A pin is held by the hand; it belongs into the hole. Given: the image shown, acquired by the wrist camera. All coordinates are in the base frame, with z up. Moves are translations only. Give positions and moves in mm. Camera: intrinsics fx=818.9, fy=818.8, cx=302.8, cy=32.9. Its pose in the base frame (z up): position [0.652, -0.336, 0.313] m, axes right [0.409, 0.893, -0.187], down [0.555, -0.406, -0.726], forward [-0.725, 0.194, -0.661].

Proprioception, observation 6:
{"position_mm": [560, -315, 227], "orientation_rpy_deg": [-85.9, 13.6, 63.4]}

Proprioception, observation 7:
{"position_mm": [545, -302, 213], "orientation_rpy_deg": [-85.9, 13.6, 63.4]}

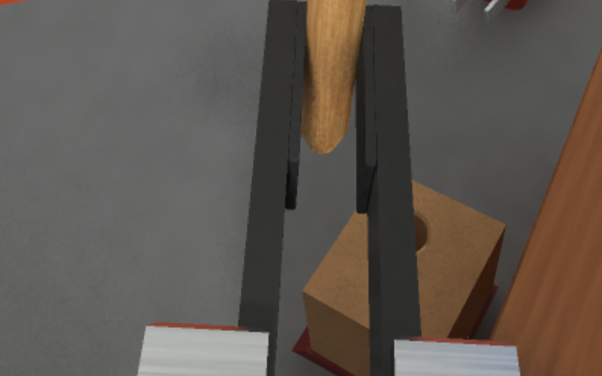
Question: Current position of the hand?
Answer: [545, -302, 213]

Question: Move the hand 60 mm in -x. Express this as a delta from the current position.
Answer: [-60, 0, 0]

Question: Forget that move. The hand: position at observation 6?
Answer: [560, -315, 227]

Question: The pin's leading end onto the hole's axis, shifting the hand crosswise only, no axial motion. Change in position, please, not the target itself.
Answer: [8, 15, -2]
